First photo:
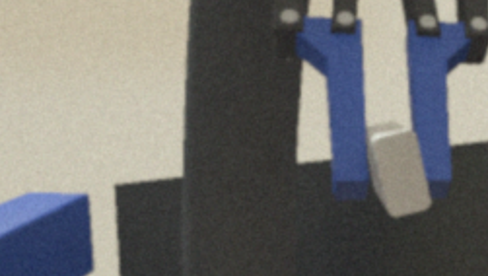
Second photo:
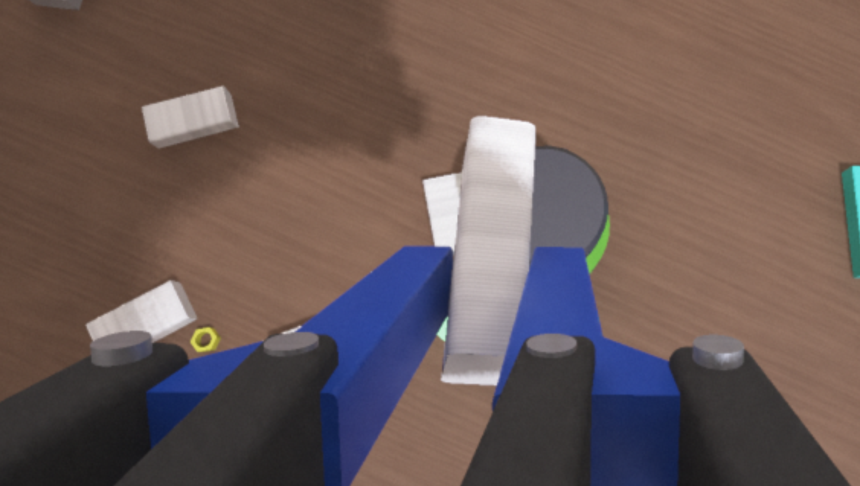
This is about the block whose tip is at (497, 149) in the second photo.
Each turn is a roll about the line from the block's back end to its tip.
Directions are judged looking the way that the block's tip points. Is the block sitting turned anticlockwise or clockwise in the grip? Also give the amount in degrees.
Clockwise, 13°
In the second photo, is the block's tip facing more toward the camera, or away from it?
Away
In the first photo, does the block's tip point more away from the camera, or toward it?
Toward
